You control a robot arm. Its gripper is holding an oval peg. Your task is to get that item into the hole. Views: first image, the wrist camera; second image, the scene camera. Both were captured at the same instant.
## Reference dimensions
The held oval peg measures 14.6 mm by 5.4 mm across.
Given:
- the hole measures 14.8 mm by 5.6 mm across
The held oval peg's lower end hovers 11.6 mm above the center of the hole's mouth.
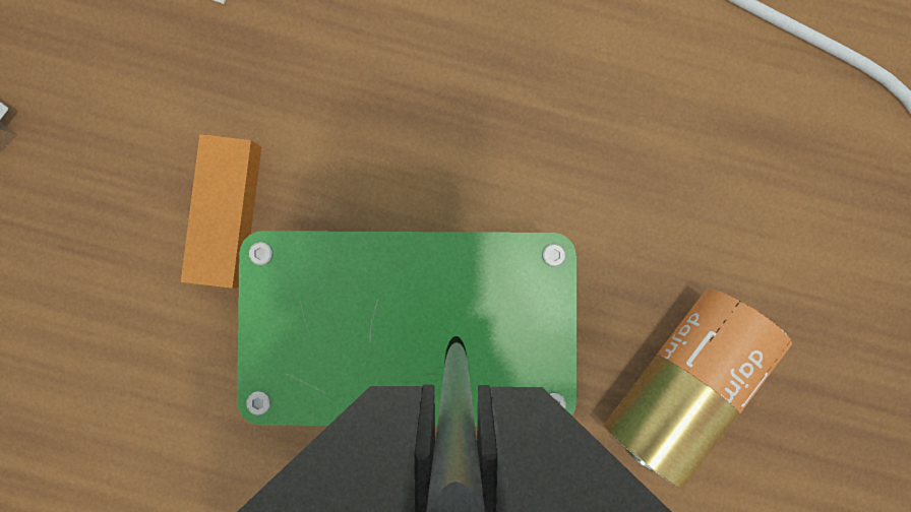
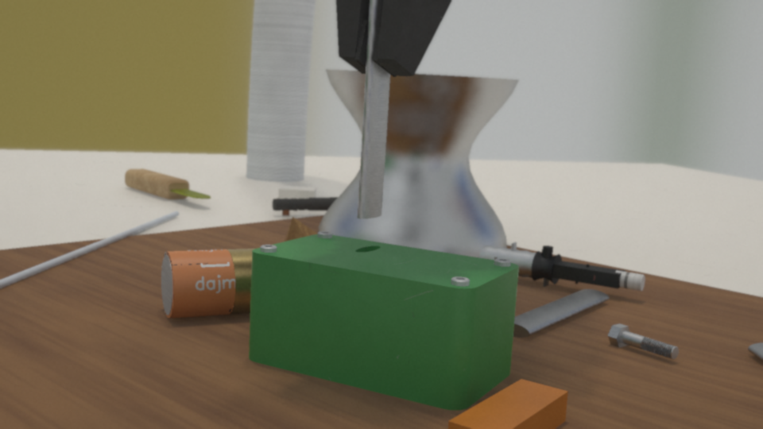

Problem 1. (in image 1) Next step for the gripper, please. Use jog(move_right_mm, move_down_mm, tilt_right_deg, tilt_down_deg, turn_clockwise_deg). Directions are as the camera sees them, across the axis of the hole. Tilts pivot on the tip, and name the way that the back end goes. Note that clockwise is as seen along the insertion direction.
jog(0.0, 0.0, 0, 0, 0)
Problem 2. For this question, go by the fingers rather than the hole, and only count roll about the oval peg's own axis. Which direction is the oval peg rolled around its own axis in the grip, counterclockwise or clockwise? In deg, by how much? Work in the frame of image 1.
0°
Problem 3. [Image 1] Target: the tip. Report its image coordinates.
(456, 376)
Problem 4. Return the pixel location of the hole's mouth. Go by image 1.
(455, 367)
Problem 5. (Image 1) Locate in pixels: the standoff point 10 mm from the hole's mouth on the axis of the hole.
(456, 374)
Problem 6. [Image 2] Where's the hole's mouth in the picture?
(368, 249)
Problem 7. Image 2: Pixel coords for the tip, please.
(369, 216)
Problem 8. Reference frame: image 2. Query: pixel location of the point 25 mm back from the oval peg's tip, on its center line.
(373, 144)
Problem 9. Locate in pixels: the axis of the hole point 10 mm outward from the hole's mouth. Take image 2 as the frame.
(369, 220)
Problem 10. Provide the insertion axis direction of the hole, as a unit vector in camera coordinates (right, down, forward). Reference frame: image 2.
[-0.05, 0.99, 0.16]
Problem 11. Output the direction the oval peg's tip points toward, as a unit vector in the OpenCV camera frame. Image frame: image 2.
[-0.06, 0.99, 0.16]
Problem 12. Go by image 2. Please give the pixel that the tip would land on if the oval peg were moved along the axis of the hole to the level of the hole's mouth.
(368, 249)
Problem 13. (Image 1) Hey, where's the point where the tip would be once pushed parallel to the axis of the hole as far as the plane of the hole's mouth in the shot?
(456, 366)
